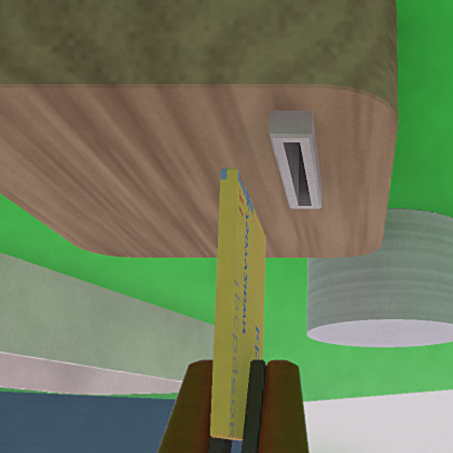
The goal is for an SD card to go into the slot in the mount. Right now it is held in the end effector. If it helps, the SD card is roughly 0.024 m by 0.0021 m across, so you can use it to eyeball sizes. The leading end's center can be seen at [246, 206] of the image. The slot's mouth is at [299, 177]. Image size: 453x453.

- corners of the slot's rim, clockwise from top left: [282, 142], [300, 142], [311, 205], [298, 205]
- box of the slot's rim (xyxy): [282, 142, 311, 205]
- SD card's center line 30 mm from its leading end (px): [239, 424]
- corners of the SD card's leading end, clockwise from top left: [220, 168], [238, 168], [266, 236], [252, 236]
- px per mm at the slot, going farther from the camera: 2.6
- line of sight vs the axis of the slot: 67 degrees
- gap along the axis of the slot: 9.6 mm
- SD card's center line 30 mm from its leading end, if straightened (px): [240, 424]
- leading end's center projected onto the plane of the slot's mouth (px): [248, 141]
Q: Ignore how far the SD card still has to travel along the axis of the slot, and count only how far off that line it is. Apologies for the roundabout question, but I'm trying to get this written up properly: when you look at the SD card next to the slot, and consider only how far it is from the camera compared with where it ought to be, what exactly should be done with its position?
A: Move it farther from the camera
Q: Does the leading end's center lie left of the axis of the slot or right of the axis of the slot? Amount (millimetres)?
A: left, 7.7 mm
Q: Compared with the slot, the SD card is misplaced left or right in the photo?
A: Left
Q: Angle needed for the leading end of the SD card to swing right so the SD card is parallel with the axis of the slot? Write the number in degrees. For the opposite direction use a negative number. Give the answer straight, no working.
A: 0
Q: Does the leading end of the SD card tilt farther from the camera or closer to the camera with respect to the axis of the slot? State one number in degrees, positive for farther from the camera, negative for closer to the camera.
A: +1
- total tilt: 1 degree
